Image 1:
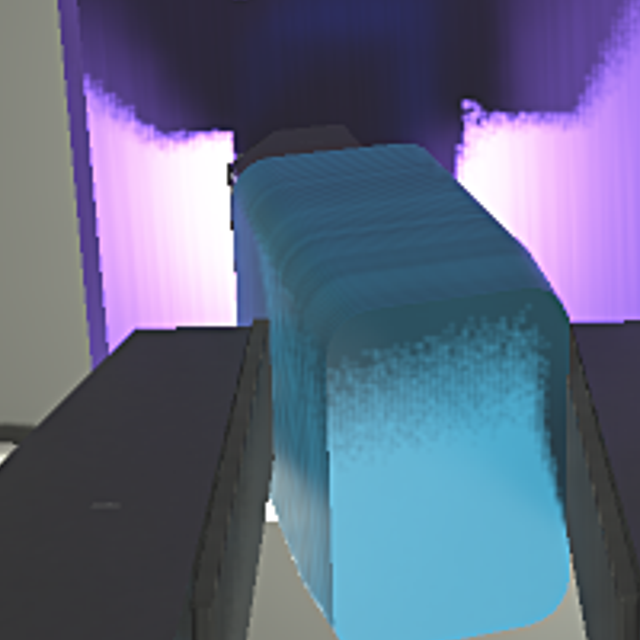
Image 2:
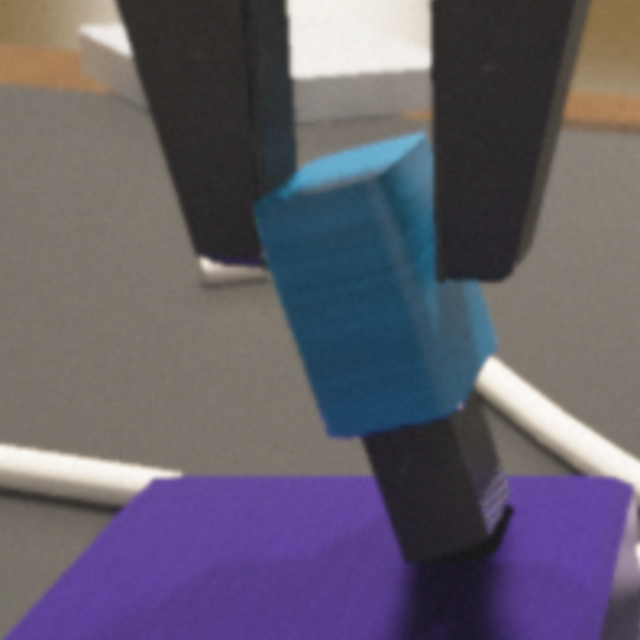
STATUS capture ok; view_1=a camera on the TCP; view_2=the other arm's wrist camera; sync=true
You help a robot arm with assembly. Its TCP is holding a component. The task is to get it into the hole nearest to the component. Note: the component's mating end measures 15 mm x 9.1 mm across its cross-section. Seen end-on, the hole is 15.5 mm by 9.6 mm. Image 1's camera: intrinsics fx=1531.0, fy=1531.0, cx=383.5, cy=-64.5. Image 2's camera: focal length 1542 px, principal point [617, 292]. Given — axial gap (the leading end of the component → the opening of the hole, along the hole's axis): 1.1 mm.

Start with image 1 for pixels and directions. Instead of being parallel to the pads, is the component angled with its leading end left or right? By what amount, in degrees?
left, 17°
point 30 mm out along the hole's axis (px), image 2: [439, 270]
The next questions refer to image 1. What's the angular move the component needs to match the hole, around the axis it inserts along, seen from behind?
2 degrees counterclockwise
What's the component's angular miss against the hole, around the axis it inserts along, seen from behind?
2 degrees clockwise
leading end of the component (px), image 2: [462, 524]
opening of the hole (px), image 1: [290, 223]
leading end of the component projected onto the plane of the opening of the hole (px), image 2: [463, 533]
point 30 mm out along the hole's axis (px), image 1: [290, 399]
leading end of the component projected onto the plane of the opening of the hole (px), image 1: [289, 213]
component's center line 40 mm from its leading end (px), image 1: [445, 462]
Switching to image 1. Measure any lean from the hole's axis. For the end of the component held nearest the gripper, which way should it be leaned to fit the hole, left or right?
left
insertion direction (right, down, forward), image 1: [-0.06, -0.18, 0.98]
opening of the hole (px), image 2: [464, 529]
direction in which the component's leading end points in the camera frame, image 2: [0.27, 0.92, 0.28]
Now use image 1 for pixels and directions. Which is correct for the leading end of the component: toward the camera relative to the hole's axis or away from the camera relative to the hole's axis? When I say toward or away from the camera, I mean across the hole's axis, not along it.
toward
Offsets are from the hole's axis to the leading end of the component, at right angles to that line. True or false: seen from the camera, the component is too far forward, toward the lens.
True
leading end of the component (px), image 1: [288, 218]
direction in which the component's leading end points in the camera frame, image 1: [-0.28, -0.16, 0.95]
